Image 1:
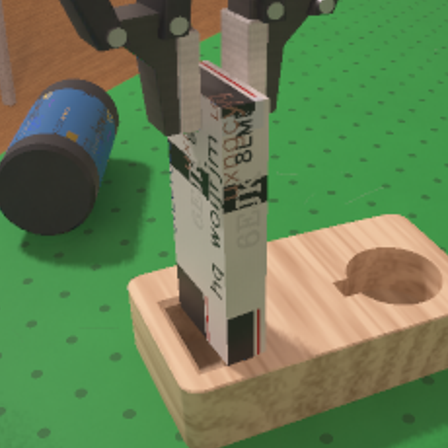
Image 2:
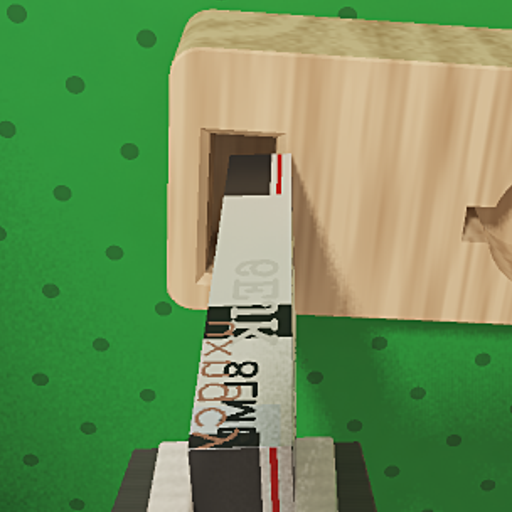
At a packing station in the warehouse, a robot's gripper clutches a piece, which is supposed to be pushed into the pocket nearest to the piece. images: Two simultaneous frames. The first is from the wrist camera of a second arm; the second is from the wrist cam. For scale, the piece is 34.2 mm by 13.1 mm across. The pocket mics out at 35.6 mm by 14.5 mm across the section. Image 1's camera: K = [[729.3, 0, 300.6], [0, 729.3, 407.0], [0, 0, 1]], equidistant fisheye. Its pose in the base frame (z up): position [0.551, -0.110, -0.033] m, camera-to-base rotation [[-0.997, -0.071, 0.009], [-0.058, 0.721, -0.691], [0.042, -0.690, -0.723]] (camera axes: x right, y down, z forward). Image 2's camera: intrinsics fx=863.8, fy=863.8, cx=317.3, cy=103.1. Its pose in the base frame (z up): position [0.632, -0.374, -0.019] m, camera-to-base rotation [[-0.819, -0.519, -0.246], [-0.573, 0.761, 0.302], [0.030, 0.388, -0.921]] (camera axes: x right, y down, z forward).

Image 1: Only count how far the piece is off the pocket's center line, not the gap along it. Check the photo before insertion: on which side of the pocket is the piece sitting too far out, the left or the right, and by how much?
The right, 6.0 mm
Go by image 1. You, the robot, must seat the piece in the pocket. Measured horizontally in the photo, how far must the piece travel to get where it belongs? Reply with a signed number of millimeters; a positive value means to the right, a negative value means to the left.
-6.0 mm
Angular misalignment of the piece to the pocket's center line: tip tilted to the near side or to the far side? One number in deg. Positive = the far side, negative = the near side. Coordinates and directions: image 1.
0
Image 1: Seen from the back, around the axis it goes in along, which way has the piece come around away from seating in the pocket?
Counterclockwise
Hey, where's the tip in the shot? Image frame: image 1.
(221, 328)
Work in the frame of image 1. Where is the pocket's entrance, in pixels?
(202, 328)
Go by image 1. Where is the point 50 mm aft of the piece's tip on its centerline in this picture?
(216, 192)
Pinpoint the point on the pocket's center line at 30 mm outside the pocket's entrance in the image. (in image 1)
(198, 251)
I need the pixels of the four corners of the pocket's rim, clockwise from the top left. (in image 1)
(163, 303), (203, 292), (245, 355), (201, 369)
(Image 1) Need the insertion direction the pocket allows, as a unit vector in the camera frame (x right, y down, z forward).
[-0.04, 0.69, 0.72]
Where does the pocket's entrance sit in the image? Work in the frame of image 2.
(239, 211)
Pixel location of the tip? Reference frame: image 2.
(263, 223)
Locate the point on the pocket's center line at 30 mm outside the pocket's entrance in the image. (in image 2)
(231, 291)
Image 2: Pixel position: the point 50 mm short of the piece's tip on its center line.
(255, 376)
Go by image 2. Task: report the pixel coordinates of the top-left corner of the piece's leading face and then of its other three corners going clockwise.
(229, 154), (291, 153), (294, 287), (237, 288)
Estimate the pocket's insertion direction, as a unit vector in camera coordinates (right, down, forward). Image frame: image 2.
[-0.03, -0.39, 0.92]
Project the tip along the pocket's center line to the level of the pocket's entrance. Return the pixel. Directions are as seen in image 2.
(263, 223)
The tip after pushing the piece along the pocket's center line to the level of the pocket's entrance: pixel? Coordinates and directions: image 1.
(221, 328)
